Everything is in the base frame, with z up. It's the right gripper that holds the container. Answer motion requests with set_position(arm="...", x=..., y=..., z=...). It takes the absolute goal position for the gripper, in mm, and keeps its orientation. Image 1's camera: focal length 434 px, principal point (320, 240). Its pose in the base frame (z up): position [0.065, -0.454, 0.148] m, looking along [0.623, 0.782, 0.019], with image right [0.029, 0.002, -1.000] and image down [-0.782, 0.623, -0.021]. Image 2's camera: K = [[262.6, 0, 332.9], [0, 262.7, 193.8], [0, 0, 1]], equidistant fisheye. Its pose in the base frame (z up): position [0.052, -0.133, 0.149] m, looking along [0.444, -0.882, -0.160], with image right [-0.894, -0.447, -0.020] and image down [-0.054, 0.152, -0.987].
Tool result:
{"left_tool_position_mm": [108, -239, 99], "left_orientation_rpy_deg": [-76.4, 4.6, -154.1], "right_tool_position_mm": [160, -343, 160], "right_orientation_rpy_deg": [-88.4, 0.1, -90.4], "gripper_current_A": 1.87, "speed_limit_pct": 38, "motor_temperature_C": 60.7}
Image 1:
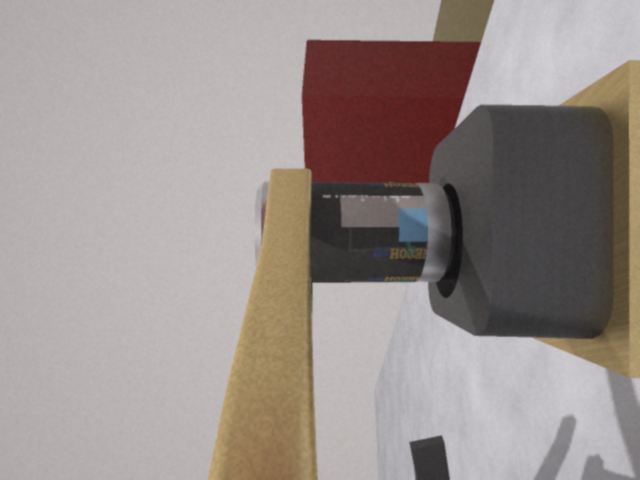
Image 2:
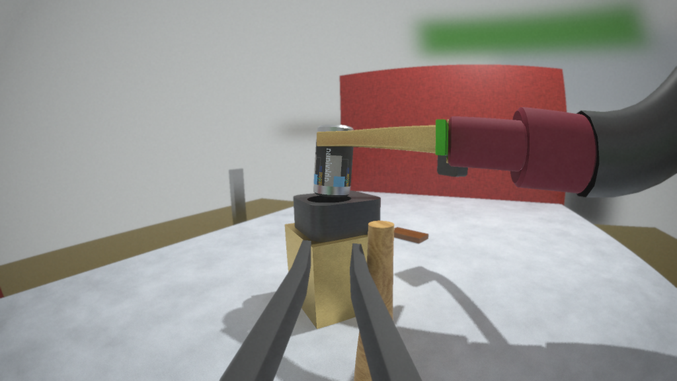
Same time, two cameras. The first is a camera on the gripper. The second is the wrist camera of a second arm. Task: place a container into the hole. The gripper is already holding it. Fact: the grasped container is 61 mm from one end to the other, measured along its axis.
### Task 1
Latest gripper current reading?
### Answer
1.87 A

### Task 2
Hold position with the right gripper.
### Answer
set_position(arm="right", x=160, y=-343, z=160)
